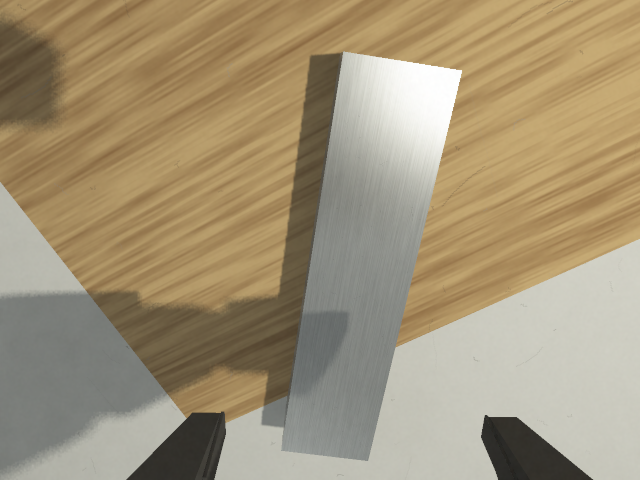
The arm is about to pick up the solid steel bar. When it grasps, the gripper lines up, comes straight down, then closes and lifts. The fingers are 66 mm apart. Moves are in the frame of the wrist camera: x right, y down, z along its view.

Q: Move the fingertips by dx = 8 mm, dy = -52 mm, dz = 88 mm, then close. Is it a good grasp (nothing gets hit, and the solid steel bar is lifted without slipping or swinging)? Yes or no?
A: No

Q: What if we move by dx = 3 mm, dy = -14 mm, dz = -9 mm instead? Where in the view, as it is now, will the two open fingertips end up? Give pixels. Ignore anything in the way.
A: (230, 375) and (507, 379)

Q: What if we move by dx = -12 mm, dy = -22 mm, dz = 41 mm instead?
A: (213, 311) and (405, 314)

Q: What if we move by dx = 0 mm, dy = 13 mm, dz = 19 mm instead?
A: (237, 442) and (461, 445)
